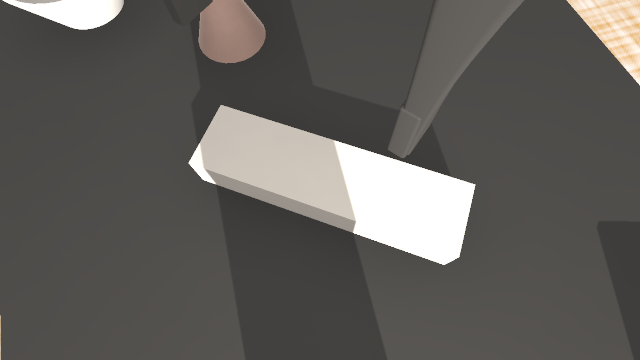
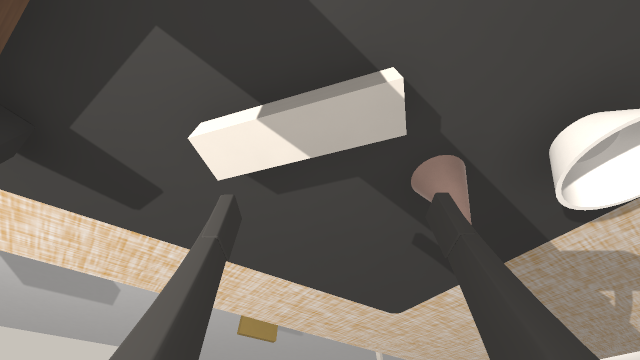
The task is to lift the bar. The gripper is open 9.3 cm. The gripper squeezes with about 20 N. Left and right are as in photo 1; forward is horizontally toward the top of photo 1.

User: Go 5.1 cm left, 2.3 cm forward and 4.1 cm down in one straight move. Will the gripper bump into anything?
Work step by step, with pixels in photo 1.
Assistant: Path of the gripper's tip: (291, 67) to (199, 87)
Height above the table: 8.1 cm to 4.1 cm
Nothing is in the way.
Answer: No
